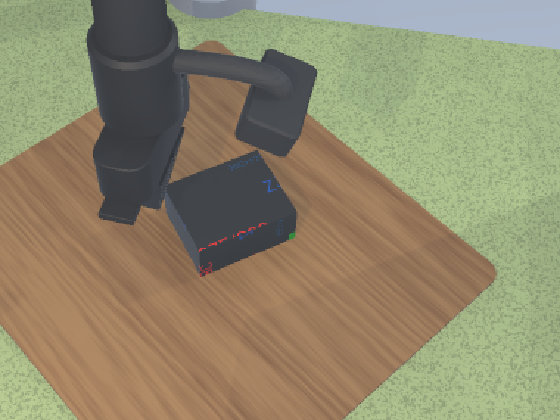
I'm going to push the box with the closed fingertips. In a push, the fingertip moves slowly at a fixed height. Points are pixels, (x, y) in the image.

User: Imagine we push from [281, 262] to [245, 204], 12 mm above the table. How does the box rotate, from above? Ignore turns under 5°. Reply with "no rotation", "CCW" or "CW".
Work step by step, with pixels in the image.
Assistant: In the image, it goes mostly up.
The center of mass is at [229, 212].
The push's line passes right of the center of mass.
Pushing up, right of the center of mass, turns it counterclockwise.
Answer: CCW
